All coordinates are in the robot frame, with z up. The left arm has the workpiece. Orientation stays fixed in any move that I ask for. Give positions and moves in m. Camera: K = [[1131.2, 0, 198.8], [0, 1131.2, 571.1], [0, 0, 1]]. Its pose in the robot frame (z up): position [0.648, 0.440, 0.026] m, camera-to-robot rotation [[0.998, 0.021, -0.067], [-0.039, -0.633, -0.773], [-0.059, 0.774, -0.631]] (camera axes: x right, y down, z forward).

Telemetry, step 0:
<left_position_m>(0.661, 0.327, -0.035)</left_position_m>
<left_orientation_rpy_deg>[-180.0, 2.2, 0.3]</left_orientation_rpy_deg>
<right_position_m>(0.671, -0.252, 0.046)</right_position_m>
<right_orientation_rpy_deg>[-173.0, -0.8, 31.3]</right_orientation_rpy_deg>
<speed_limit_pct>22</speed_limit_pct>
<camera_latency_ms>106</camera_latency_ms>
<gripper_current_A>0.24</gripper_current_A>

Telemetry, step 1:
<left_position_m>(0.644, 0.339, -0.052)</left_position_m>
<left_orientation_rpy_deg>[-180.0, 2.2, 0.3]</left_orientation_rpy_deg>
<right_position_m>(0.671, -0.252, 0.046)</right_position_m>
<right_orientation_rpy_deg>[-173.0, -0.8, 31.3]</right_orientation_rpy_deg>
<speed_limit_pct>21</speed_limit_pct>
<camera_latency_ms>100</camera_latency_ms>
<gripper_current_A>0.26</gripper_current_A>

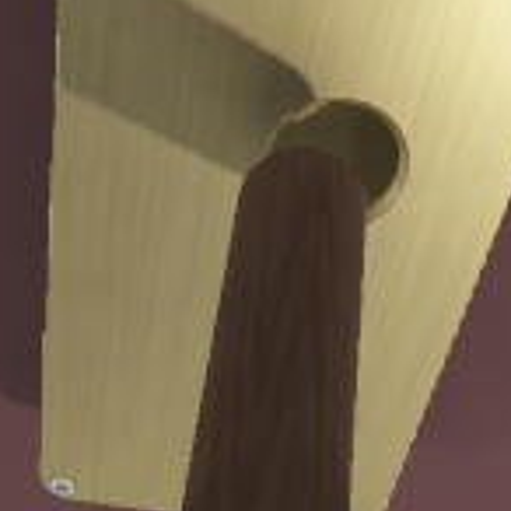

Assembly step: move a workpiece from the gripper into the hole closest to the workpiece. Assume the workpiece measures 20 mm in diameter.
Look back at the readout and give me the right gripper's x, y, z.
(0.671, -0.252, 0.046)
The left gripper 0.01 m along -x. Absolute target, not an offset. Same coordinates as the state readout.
(0.634, 0.339, -0.052)
